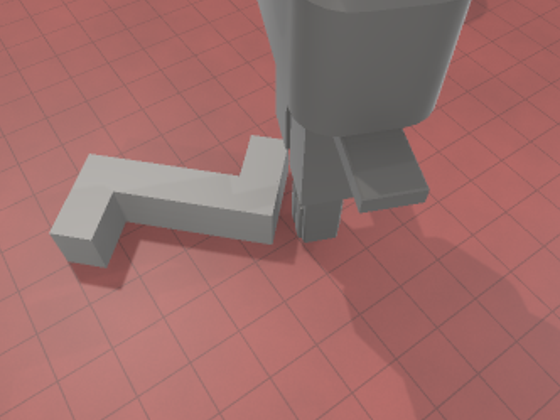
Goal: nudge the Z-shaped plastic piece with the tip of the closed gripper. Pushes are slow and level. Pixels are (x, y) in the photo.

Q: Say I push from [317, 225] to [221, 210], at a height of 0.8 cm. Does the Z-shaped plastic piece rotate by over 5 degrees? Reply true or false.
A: false
